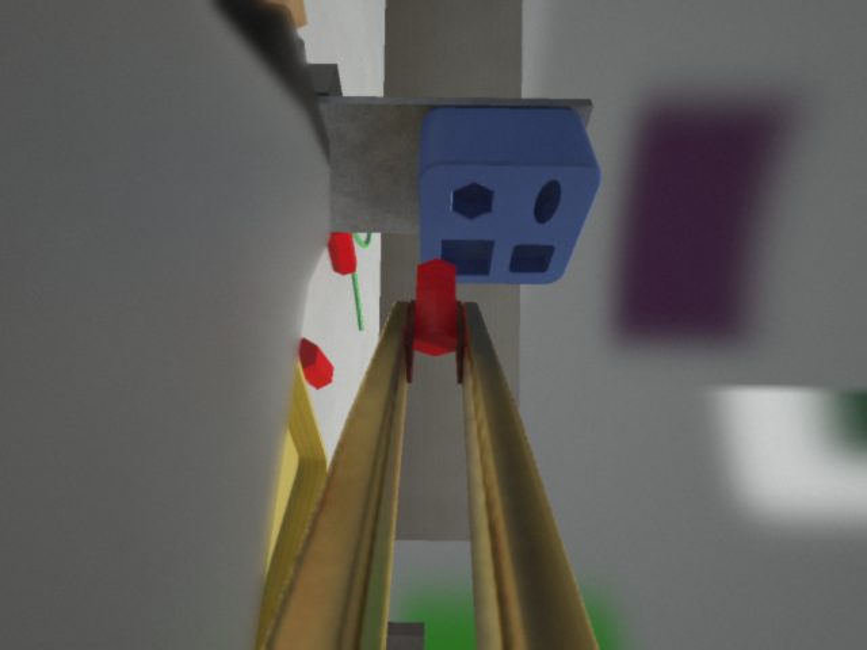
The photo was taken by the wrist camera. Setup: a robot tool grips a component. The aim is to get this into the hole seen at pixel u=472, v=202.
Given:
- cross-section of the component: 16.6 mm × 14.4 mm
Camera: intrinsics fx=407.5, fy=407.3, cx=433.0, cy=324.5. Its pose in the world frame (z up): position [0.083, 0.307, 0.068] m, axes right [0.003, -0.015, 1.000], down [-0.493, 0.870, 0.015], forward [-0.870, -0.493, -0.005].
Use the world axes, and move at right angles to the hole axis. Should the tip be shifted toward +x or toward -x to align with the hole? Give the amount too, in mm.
16.6 mm +x
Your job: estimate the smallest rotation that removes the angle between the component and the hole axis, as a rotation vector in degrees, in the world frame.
[0, 0, 0]
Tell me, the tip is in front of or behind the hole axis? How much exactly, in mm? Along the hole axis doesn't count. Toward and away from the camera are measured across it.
15.9 mm behind
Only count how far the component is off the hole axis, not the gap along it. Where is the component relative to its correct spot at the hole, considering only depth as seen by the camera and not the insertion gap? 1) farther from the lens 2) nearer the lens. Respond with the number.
1
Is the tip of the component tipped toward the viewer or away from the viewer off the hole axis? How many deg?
0.0 degrees
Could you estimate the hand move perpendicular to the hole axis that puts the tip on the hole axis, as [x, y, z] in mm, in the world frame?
[16.6, -1.4, 13.3]
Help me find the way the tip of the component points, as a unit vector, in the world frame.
[-0.08, -1.00, 0.00]
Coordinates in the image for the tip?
(436, 272)
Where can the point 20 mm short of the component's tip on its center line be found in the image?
(435, 315)
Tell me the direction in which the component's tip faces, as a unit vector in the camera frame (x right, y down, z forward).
[0.01, -0.83, 0.56]
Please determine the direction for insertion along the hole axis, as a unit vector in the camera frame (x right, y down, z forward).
[0.01, -0.83, 0.56]
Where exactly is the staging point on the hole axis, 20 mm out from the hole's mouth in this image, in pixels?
(474, 239)
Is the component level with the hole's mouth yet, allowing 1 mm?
no
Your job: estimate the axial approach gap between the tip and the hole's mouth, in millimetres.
21.2
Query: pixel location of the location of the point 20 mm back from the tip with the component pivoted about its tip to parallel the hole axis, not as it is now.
(435, 315)
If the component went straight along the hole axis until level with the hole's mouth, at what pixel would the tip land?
(436, 234)
